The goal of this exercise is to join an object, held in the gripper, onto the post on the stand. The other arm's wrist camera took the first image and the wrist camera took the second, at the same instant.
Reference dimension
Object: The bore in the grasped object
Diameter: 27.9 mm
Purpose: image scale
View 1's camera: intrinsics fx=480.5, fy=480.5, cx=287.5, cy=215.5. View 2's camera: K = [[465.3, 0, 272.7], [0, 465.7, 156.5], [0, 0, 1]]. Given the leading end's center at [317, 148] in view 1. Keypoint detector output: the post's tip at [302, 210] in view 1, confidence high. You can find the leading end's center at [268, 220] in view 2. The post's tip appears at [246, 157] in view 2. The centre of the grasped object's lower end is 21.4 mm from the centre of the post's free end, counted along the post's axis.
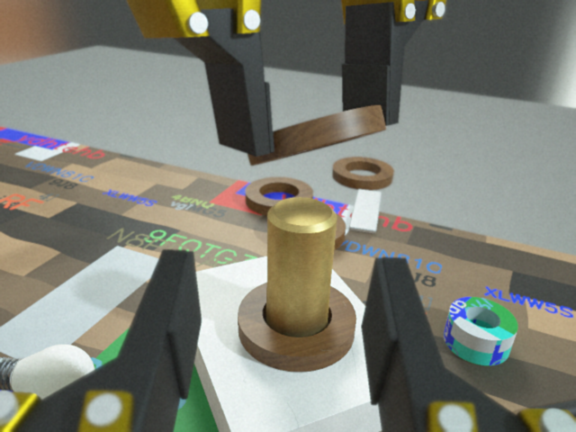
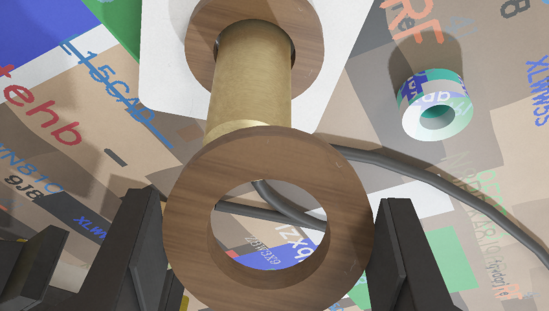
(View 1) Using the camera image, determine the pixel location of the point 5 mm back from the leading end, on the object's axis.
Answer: [313, 134]
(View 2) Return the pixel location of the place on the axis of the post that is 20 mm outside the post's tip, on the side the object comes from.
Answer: [241, 218]
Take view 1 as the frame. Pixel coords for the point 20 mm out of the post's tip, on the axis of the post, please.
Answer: [305, 157]
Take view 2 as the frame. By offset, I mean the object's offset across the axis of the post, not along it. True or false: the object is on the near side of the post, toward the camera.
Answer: True
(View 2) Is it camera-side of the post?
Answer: Yes.
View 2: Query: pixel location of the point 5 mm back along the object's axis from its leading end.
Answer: [268, 230]
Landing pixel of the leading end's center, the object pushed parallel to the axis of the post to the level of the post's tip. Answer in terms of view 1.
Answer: [313, 204]
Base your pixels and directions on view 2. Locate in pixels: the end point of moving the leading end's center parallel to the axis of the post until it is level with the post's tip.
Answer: [270, 154]
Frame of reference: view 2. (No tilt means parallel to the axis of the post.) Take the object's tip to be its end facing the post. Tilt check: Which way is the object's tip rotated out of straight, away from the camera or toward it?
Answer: The tip is rotated 28° away from the camera.
